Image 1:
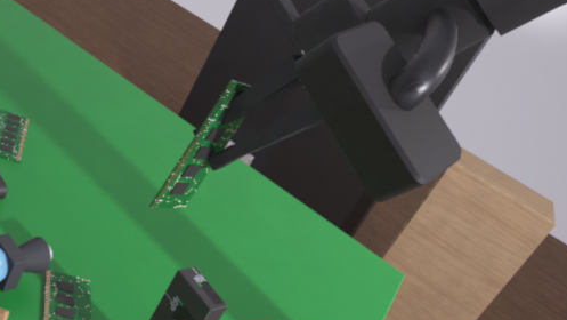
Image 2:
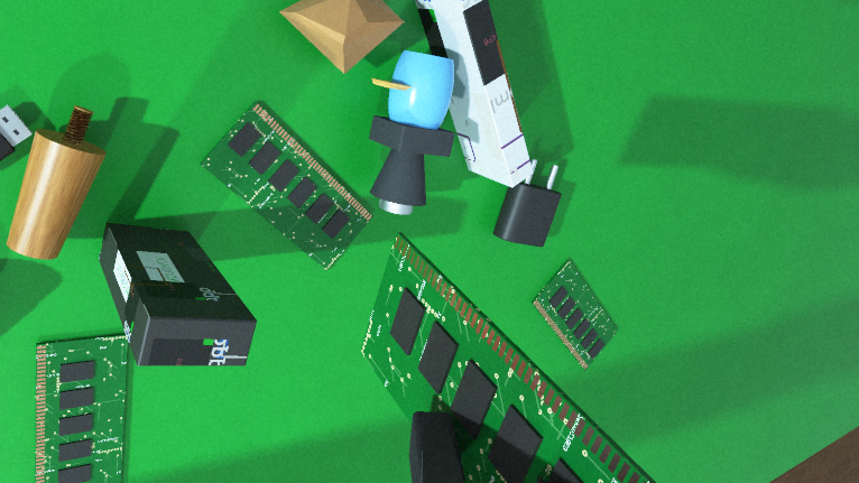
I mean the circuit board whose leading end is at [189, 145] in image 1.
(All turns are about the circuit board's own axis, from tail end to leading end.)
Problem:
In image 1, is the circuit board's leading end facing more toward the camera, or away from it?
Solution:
toward
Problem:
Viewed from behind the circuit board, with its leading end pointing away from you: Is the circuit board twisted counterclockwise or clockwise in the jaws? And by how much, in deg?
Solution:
27 degrees clockwise
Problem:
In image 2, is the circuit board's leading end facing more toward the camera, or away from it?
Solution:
toward
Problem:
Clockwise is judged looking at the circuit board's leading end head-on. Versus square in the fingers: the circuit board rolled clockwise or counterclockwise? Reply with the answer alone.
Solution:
counterclockwise
